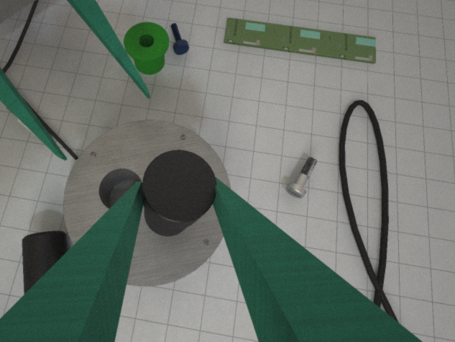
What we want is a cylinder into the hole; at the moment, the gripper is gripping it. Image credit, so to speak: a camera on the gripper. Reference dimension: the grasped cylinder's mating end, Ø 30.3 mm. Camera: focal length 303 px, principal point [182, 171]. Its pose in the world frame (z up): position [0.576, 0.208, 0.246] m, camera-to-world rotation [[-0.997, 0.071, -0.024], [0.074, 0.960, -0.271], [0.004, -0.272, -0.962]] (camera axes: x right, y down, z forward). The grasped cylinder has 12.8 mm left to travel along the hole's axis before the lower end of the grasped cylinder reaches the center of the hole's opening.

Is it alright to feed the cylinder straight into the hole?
No. Swing the cylinder's top 6.9° left, pivoting on its bottom. Move the cylinder 33 mm left and 18 mm up in the image. Then push it straight in.
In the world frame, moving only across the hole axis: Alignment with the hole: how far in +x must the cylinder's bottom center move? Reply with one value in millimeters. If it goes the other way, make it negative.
32
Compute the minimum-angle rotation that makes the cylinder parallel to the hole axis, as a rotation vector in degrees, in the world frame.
[-1, 7, 0]
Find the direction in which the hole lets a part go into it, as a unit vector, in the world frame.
[0.00, 0.00, -1.00]
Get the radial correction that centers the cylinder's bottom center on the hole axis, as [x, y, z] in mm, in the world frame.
[32.0, -20.6, 0.0]
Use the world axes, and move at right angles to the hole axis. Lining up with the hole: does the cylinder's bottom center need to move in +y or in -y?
-y
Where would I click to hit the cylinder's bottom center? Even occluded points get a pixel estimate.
[167, 212]
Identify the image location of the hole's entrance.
[121, 189]
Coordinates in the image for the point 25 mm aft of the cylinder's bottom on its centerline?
[171, 205]
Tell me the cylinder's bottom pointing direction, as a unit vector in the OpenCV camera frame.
[-0.12, 0.30, 0.94]
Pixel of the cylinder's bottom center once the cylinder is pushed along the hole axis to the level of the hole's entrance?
[168, 215]
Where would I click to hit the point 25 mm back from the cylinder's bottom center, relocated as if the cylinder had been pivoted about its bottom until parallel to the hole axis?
[165, 206]
